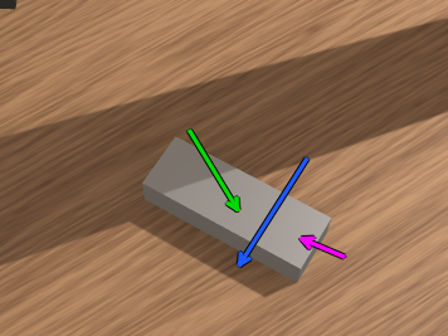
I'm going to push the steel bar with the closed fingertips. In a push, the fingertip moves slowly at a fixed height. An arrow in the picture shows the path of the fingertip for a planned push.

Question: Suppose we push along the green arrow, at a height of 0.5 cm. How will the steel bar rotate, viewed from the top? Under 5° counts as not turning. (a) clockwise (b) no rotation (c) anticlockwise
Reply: c
